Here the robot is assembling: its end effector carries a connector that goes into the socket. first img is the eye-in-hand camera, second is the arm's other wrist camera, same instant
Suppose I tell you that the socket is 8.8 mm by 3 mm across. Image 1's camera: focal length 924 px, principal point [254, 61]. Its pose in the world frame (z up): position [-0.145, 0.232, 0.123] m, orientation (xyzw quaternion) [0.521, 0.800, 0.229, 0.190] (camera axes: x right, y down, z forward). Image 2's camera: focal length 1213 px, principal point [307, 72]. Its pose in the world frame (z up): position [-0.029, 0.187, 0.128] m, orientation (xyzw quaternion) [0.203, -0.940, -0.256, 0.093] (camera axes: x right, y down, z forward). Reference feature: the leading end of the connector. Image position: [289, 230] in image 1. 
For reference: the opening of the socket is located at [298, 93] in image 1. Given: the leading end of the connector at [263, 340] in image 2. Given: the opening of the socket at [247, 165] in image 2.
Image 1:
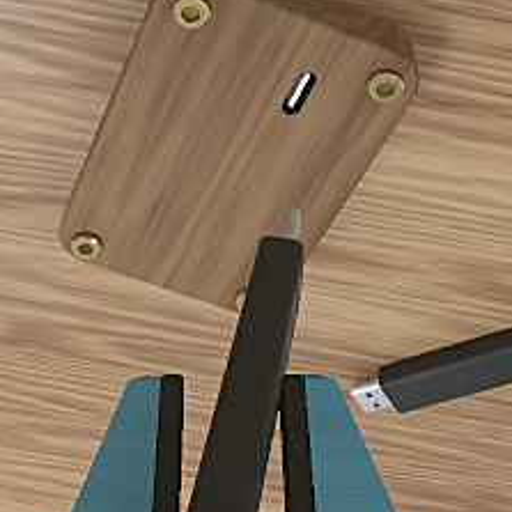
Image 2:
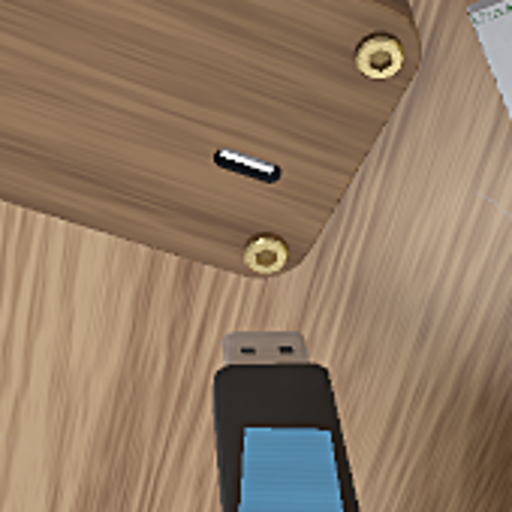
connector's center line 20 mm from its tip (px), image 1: [261, 353]
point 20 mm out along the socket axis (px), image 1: [295, 181]
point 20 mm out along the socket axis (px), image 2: [253, 275]
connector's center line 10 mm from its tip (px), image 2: [273, 406]
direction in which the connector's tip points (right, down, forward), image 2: [-0.13, -0.41, 0.90]
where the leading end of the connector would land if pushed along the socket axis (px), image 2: [253, 163]
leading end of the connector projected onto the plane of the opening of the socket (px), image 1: [296, 90]
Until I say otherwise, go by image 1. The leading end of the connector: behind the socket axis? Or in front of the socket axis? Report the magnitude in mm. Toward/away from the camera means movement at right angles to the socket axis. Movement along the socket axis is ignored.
1 mm in front
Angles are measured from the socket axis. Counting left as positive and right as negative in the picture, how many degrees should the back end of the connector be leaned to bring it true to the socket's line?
-7°
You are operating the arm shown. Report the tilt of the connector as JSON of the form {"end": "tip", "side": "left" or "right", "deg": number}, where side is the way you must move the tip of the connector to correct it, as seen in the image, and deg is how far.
{"end": "tip", "side": "left", "deg": 7}
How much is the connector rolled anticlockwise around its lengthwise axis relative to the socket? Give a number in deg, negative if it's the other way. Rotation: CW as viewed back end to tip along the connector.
21
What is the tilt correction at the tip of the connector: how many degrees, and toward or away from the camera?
3° toward the camera
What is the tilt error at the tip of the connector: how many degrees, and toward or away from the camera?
3° away from the camera
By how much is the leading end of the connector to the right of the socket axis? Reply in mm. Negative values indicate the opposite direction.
0
